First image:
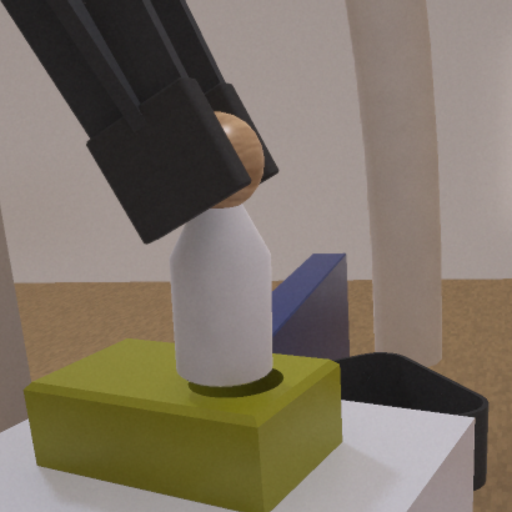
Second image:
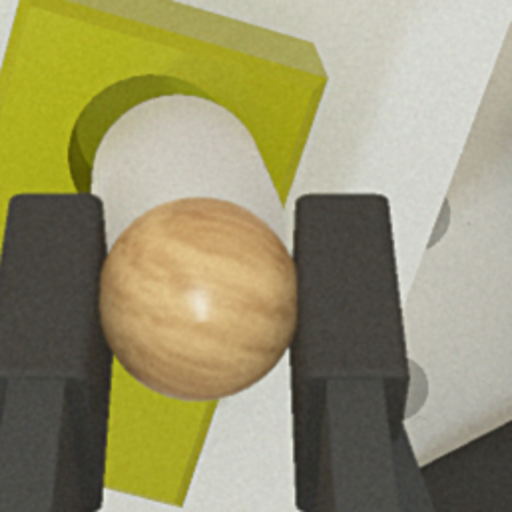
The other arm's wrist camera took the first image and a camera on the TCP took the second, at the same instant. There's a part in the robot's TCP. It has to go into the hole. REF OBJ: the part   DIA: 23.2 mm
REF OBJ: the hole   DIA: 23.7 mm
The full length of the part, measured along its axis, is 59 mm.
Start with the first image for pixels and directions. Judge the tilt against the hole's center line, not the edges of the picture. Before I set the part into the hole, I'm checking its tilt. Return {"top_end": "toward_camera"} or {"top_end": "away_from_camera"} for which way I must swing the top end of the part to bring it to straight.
{"top_end": "away_from_camera"}

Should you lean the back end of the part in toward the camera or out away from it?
away

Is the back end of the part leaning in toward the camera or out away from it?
toward

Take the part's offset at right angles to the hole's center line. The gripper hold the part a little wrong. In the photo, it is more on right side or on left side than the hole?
Left side

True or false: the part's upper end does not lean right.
false

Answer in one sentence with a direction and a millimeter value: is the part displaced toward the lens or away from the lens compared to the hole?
It is displaced 2.9 mm toward the lens.
